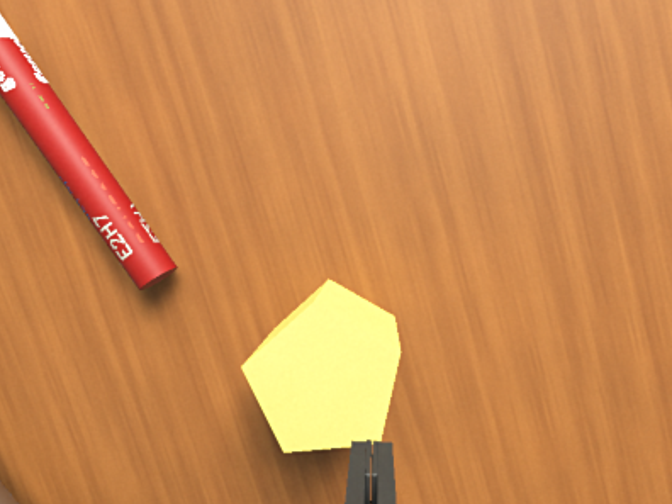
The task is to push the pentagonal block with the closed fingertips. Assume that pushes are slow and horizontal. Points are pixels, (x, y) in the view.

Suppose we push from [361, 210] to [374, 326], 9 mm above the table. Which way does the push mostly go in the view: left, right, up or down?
down

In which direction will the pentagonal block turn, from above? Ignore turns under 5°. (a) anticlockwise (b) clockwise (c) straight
b
